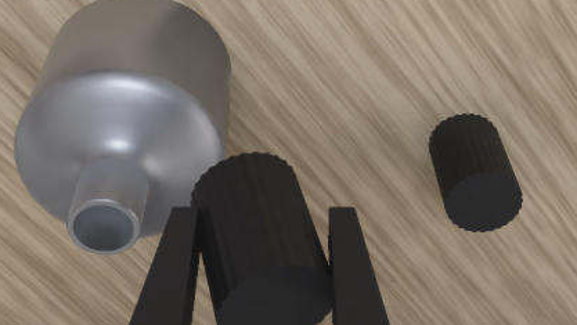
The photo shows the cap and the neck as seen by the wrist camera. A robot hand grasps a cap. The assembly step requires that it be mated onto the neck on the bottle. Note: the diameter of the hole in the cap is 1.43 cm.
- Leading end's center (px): (244, 192)
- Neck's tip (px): (103, 228)
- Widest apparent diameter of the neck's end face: 74 px
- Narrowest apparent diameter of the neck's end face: 55 px
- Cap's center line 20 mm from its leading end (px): (274, 295)
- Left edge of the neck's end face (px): (66, 224)
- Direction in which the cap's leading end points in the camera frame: [-0.25, -0.52, 0.82]

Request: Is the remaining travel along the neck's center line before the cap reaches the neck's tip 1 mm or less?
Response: No
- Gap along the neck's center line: 11.2 mm
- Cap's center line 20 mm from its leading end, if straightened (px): (240, 288)
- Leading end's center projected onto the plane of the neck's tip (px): (245, 148)

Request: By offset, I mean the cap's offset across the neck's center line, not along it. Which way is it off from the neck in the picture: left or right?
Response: Right

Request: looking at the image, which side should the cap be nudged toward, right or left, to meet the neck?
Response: left

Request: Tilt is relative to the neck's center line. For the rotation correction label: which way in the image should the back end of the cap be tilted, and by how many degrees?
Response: Left, 15°

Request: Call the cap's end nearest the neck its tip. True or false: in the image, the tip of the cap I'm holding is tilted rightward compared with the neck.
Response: False

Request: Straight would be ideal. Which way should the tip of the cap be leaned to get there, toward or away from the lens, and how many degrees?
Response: Away from the lens, 4°

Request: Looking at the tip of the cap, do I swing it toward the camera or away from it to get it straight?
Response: Away

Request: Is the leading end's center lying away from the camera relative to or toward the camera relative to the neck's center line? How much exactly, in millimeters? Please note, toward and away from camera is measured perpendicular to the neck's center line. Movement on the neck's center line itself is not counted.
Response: Toward, 22.3 mm
